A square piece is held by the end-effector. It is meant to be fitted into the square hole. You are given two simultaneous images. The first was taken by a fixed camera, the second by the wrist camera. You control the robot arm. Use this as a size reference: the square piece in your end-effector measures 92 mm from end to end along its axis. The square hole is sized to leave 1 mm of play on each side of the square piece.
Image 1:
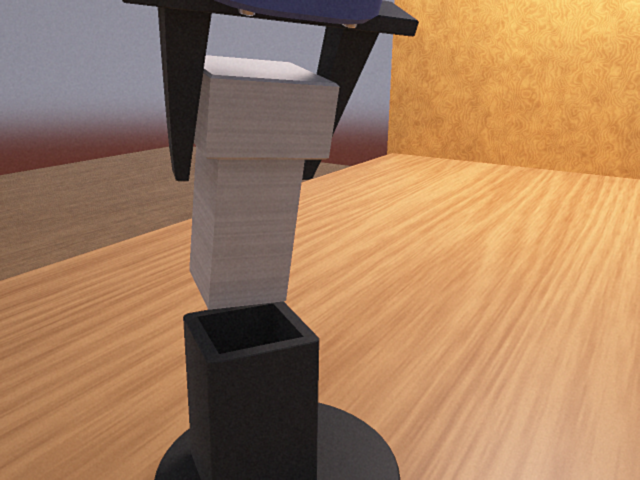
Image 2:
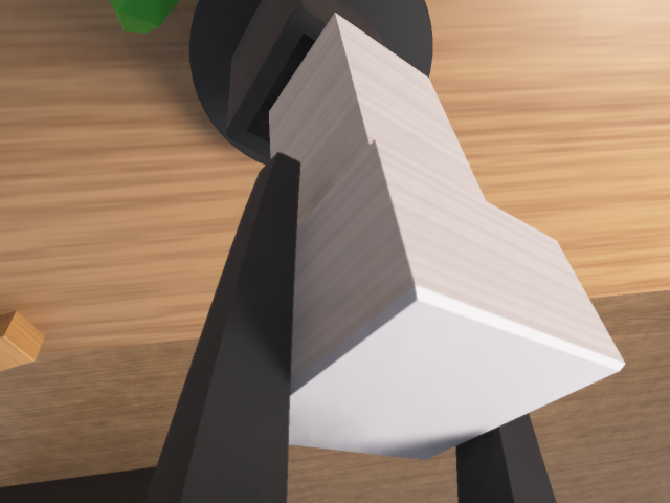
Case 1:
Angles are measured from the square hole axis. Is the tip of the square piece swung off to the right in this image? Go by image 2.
Yes.
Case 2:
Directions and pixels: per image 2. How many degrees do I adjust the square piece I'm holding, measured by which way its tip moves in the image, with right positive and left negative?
-4°
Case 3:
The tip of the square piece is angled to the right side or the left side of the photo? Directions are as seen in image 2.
It is angled to the right side.
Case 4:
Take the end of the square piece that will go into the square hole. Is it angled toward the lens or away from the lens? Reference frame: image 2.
Toward the lens
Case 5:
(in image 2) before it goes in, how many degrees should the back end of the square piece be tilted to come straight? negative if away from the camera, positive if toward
+8°
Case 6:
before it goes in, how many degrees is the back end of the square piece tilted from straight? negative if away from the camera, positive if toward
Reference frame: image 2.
-8°
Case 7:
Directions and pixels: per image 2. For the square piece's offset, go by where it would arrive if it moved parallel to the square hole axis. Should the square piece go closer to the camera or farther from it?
Farther
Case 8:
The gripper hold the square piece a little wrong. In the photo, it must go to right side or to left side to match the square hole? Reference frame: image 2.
Left side
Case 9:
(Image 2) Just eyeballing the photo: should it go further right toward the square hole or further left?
It should go further left.
